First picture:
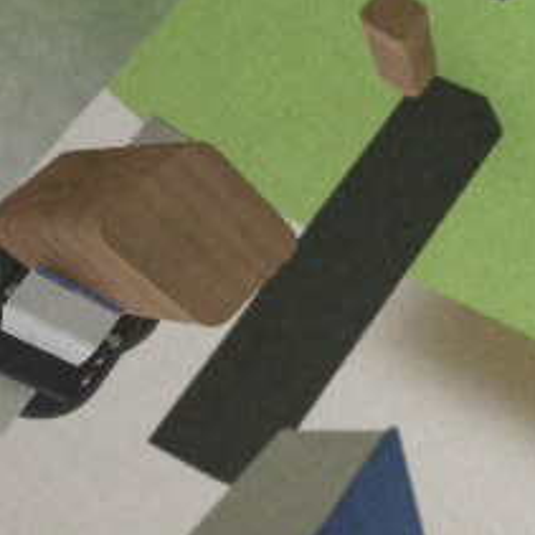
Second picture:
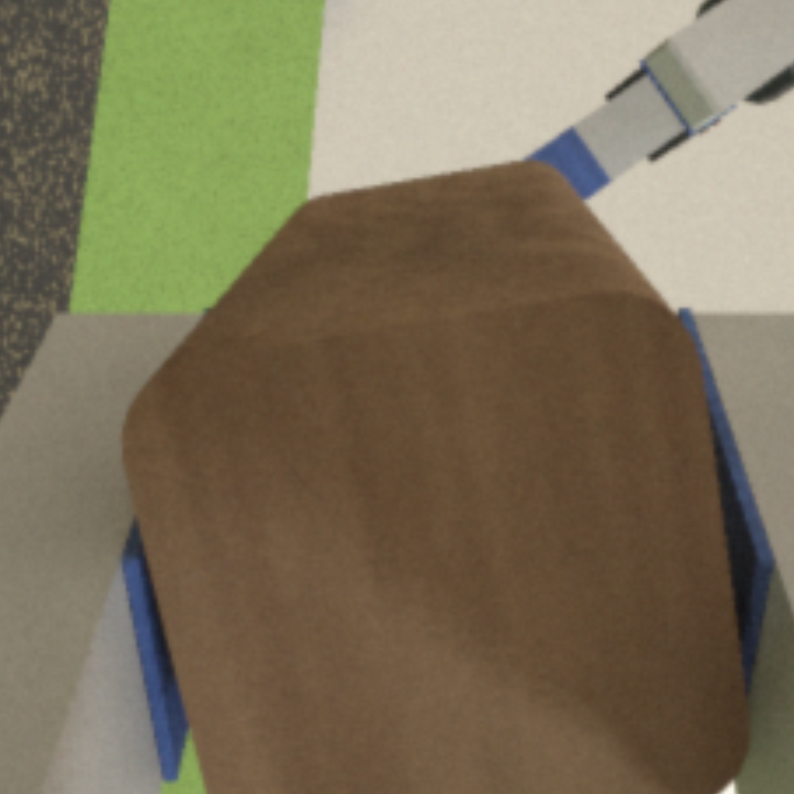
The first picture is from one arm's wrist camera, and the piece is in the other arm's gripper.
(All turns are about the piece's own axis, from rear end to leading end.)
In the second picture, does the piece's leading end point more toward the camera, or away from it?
away
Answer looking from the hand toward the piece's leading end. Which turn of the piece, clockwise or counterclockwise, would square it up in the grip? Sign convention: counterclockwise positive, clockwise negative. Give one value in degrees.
-9.9
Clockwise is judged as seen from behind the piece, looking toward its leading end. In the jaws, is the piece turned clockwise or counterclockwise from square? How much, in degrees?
counterclockwise, 9.9°
